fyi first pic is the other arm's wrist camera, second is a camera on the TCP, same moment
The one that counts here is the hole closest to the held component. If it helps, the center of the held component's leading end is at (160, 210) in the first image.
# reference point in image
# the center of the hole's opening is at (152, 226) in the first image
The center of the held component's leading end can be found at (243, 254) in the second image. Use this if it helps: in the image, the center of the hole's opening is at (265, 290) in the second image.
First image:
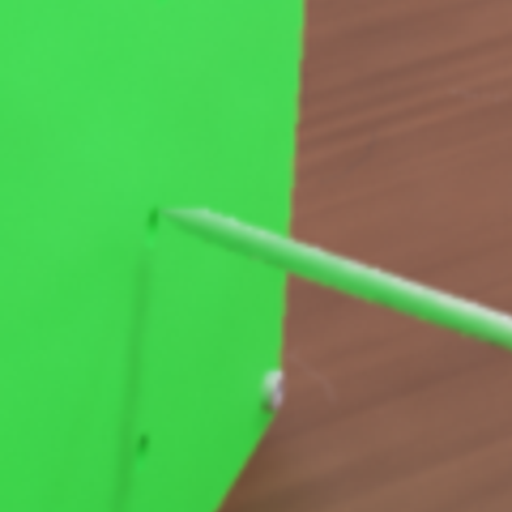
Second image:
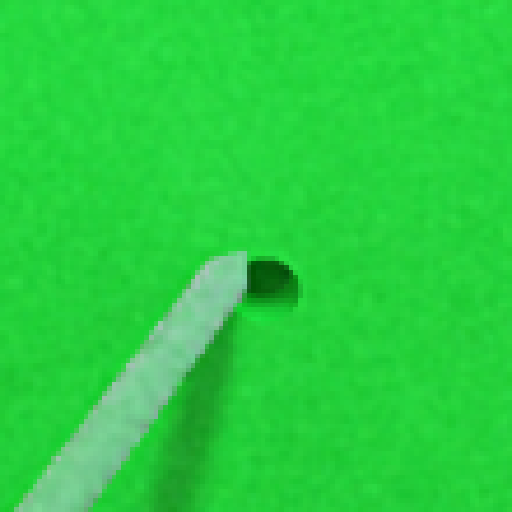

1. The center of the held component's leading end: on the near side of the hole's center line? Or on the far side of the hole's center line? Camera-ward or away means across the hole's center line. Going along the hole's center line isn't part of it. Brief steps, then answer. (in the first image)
The first image: leading end at (160, 210), hole at (152, 226)
The second image: leading end at (243, 254), hole at (265, 290)
Let g be the gap along the axis, d the offset away from the first image's camera, and s the offset downward in the first image
s ≈ -1.7 mm
In the first image it looks 0.5 mm out along the axis: 0.97 g + 0.25 d = 0.5
In the second image it looks -0.9 mm across the axis (right is positive): 0.76 d - 0.64 s = -0.9
Solving: g = 1.2 mm, d = -2.6 mm
Answer: Near side
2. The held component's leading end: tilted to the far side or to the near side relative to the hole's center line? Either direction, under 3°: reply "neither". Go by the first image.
Far side
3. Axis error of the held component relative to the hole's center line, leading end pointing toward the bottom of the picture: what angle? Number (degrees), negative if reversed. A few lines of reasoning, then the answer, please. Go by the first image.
Leading end at (160, 210)
30 mm back along its center line: (416, 301)
If it were straight, that would be at (455, 258)
The difference has a component of 47.9 px toward the bottom of the picture
At about 10.41 px/mm, that's 47.9 / 10.41 = 4.6 mm
Its back end leans asin(4.6 / 30) = 9° that way, so its leading end points toward the top of the picture
Answer: -9
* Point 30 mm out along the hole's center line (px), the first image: (445, 275)
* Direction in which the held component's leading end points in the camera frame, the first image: [-0.75, -0.30, 0.59]
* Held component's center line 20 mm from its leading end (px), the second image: (148, 382)
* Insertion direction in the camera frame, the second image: [0.01, -0.23, 0.97]
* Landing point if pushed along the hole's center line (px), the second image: (241, 247)
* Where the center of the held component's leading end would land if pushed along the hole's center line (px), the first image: (148, 208)
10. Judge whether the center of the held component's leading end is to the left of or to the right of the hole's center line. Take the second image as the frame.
Left
